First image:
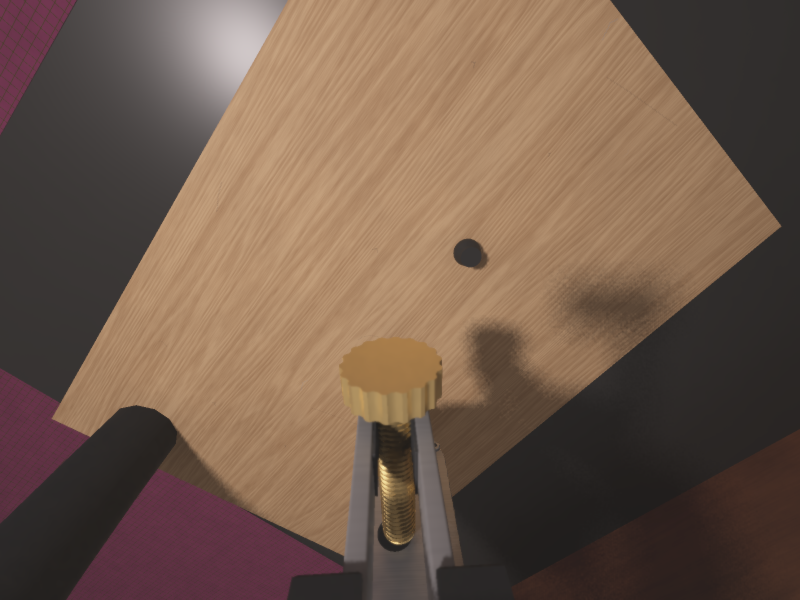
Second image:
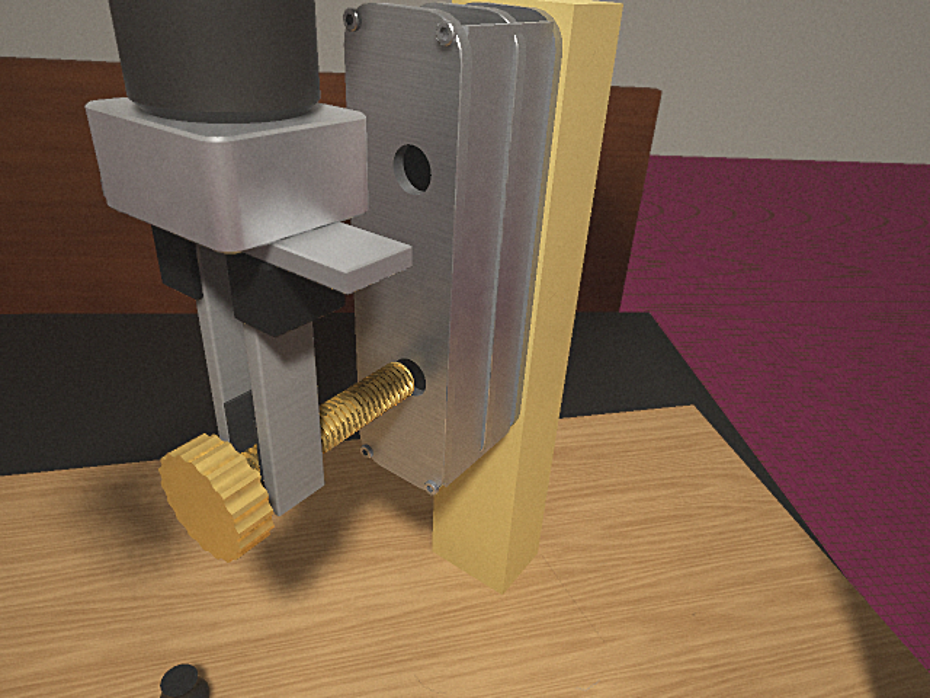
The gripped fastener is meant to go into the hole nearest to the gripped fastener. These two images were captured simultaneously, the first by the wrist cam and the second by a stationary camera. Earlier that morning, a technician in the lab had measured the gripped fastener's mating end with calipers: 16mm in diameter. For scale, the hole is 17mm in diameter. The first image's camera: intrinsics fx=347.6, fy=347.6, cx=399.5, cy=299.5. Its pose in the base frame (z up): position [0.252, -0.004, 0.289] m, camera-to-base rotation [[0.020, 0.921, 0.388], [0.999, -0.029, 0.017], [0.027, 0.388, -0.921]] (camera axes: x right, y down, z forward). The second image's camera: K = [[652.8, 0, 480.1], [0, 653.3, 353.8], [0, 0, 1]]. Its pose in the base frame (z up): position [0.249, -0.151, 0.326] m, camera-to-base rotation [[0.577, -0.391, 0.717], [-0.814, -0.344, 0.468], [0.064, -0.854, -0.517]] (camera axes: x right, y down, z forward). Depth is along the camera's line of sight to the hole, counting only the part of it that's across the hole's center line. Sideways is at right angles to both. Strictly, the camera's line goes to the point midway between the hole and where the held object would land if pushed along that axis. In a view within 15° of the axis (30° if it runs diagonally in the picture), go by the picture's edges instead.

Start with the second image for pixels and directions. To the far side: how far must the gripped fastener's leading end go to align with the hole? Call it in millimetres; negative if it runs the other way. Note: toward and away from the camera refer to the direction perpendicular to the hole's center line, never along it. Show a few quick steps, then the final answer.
The second image: leading end at [400, 378], hole at [409, 377]
The first image: leading end at [399, 528], hole at [394, 533]
Let g be the gap along the axis, d the offset away from the second image's camera, and s the offset downward in the second image
s ≈ -1.6 mm
In the second image it looks 3.5 mm out along the axis: 0.77 g + 0.64 d = 3.5
In the first image it looks 2.3 mm across the axis (right is positive): 0.72 d - 0.69 s = 2.3
Solving: g = 3.2 mm, d = 1.7 mm
=> -1.7
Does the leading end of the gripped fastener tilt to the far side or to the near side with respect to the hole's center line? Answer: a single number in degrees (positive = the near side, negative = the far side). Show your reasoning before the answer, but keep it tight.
If it were straight, the gripped fastener would be seen about 51° from end-on
It's seen about 51° from end-on
Its back end leans 51 - 51 = 0°
=> 0
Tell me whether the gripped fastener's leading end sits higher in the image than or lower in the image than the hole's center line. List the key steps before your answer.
Leading end at [400, 378], hole at [409, 377]
Gap along the axis ≈ 3.2 mm
Pushed straight in, it lands at [405, 375]
Its miss has a component of 3.9 px toward the top of the picture
Scale that way ≈ 2.45 px/mm
Offset = 3.9 / 2.45 = 1.6 mm
=> higher
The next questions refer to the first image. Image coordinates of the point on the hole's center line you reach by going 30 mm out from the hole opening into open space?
[393, 488]
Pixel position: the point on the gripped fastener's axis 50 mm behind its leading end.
[395, 449]
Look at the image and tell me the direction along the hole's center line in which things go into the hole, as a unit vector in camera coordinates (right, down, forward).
[0.02, 0.92, 0.39]
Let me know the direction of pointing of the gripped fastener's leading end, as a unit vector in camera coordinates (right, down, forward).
[0.03, 0.92, 0.39]
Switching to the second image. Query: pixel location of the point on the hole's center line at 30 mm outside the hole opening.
[357, 410]
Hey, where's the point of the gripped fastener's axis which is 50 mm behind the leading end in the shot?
[307, 438]
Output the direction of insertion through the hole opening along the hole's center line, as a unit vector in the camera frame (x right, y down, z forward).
[0.58, -0.39, 0.72]
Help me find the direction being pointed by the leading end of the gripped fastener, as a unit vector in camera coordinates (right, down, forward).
[0.57, -0.40, 0.72]
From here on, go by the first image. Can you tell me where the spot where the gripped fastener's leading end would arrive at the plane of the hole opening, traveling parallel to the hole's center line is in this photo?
[399, 532]
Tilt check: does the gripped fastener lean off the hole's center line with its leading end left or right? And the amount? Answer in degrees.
right, 1°
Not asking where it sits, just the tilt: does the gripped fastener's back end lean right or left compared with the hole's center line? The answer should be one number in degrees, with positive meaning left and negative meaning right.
1
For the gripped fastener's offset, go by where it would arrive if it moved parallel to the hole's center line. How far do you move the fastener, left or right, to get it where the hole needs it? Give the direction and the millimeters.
2.3 mm left
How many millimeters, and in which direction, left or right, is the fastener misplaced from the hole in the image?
2.3 mm, right
